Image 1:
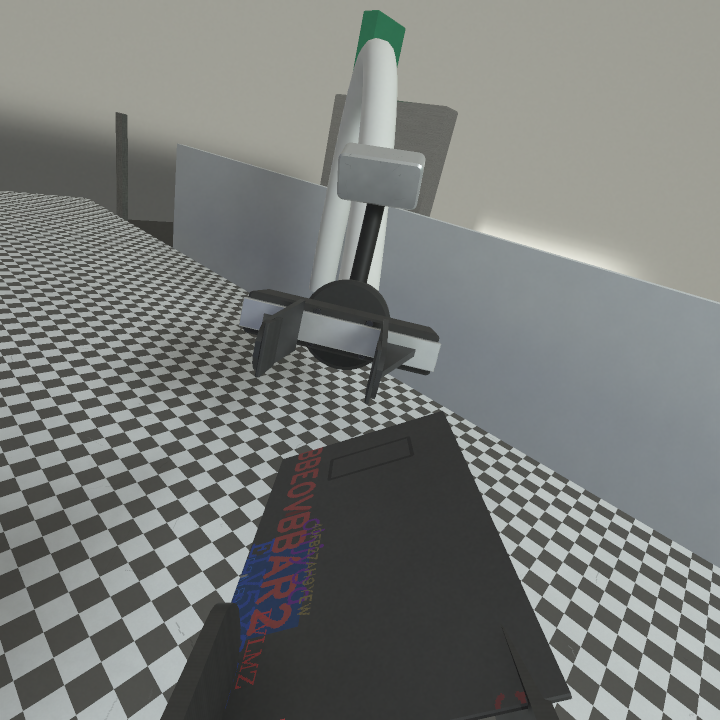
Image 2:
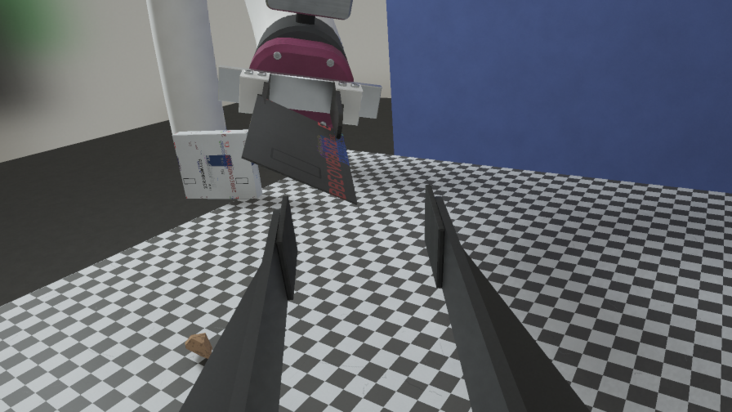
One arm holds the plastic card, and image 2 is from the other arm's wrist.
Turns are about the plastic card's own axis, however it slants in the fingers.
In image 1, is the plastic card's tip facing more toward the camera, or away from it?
away
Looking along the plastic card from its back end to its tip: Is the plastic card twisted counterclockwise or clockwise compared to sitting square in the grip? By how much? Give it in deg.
counterclockwise, 19°
